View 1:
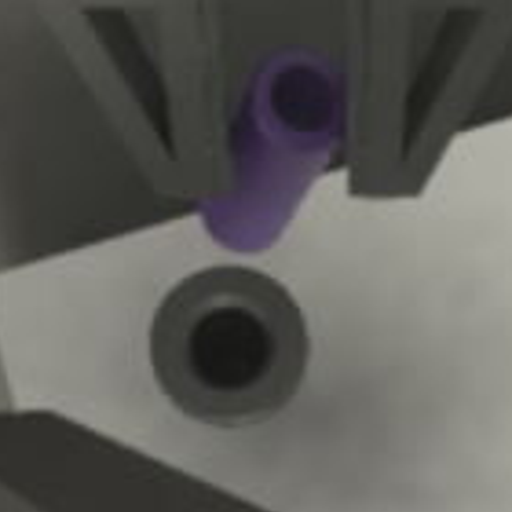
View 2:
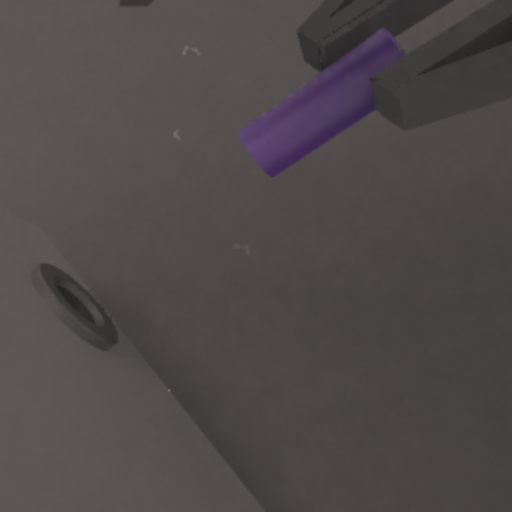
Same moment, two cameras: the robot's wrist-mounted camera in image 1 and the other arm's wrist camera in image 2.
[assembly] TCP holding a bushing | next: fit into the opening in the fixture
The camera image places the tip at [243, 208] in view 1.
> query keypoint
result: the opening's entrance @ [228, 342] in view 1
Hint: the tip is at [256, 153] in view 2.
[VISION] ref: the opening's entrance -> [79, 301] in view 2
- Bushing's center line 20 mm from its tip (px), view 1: [295, 112]
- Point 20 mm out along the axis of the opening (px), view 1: [216, 275]
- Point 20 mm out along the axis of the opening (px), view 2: [169, 212]
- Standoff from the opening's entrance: 35 mm
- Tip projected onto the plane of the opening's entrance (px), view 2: [89, 316]
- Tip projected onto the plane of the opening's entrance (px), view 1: [259, 338]

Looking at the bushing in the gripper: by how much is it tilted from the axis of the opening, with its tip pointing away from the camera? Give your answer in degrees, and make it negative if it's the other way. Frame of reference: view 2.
11

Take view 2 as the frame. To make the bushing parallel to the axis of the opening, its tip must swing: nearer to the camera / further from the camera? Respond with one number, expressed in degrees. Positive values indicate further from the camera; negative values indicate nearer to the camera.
-11

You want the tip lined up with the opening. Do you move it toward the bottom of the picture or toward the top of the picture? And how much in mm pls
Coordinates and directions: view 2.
Up, 3 mm

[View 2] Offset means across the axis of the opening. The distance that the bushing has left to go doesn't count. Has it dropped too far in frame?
Yes

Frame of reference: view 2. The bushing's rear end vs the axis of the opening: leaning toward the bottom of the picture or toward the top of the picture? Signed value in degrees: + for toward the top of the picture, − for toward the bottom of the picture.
-10

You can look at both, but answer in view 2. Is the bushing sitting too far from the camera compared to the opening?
No

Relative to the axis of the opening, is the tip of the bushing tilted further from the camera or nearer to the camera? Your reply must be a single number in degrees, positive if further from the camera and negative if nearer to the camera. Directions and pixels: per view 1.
4

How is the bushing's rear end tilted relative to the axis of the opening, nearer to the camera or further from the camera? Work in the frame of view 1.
Nearer

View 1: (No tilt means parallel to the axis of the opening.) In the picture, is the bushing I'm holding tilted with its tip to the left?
Yes
